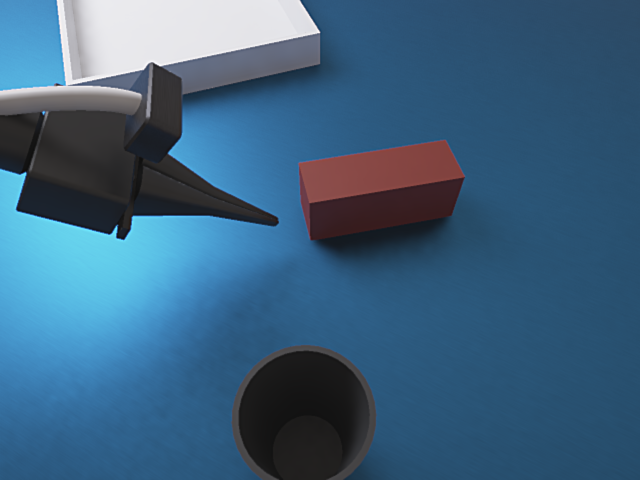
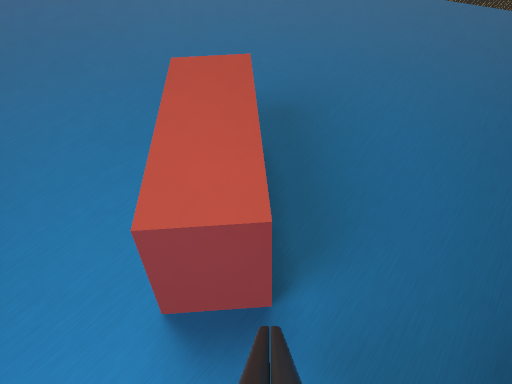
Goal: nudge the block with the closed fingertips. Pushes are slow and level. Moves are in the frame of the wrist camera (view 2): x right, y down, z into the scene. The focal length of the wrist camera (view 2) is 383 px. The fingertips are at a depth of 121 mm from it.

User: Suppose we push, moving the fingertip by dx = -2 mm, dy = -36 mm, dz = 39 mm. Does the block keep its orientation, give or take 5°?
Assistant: No.

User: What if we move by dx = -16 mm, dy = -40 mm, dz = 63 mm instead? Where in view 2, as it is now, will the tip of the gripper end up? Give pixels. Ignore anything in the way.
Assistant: (230, 201)

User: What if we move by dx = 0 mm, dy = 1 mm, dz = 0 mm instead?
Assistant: (269, 336)

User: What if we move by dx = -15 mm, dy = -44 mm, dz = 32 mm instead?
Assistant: (230, 193)

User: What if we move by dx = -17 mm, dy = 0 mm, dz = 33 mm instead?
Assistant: (223, 303)
